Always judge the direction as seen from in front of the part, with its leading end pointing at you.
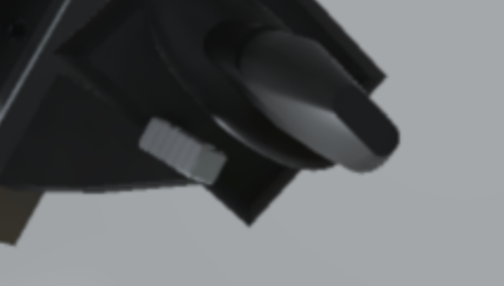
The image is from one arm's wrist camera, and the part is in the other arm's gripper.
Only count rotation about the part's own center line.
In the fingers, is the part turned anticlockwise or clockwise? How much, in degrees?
Clockwise, 17 deg
